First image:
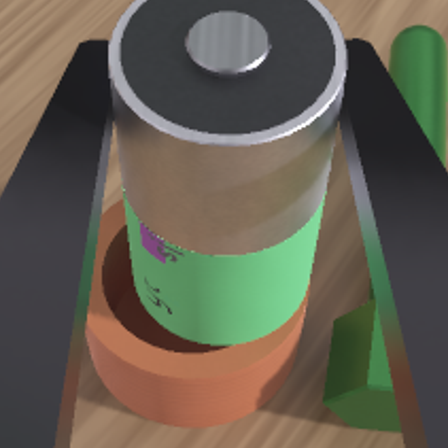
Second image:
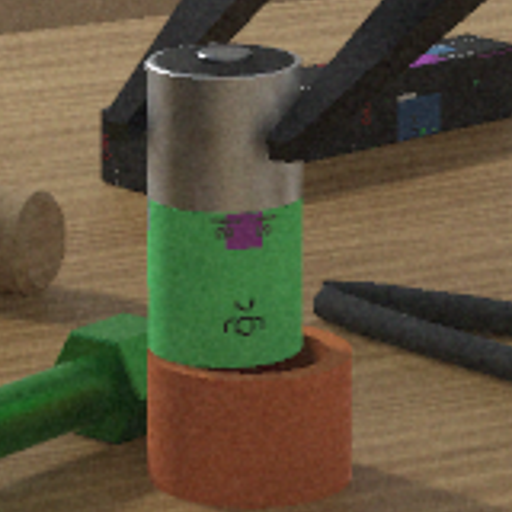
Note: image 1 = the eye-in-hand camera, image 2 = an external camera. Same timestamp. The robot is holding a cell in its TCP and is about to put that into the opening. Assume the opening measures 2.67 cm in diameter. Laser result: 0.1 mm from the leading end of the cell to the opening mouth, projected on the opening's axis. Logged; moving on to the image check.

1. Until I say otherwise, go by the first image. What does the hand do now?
Move the cell 4.3 mm left and 0.7 mm closer to the camera. Then guide it straight in.
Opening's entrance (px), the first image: [192, 273]
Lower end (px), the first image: [221, 268]
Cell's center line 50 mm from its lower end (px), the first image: [227, 47]
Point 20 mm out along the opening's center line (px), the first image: [190, 202]
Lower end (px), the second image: [225, 347]
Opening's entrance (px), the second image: [249, 350]
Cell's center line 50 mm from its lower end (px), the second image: [224, 59]
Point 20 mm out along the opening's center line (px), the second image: [249, 236]
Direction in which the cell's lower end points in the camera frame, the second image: [0.02, 0.97, 0.26]
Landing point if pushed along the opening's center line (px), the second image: [225, 347]
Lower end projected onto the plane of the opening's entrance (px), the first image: [221, 269]
